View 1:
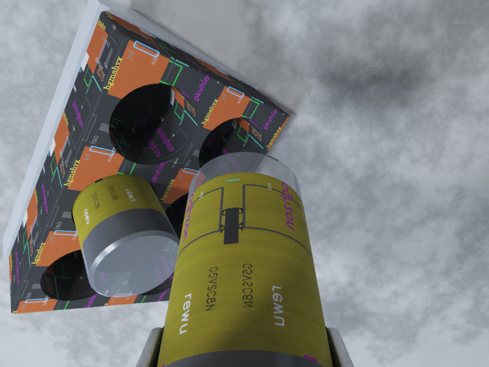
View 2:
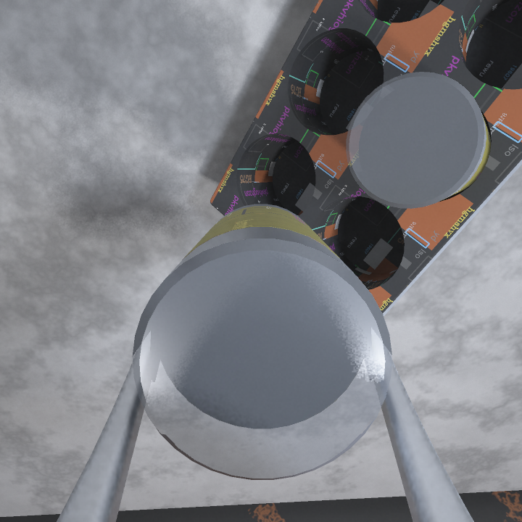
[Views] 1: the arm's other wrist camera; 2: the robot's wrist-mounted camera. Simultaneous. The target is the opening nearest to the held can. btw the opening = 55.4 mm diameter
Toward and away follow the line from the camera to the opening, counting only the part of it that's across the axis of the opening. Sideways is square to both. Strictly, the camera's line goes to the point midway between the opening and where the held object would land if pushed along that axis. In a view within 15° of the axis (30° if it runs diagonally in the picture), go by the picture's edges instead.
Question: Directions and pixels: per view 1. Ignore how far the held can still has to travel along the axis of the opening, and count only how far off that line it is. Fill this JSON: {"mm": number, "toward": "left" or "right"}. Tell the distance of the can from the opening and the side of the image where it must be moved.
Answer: {"mm": 16.9, "toward": "left"}
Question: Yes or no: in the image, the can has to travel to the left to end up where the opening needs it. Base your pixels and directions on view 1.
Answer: Yes
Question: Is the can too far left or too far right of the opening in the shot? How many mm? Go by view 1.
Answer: Right, 16.9 mm
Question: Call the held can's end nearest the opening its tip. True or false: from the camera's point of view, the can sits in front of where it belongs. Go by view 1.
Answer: False
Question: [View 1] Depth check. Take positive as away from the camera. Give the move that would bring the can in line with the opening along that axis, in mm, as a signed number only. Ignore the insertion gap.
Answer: -9.2
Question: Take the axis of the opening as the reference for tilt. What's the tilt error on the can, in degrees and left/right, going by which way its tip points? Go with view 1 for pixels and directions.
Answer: 27° right
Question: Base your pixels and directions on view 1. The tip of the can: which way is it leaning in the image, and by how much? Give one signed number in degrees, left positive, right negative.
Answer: -27°
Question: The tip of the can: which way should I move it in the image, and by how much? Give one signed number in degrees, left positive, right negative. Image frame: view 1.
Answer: 27°
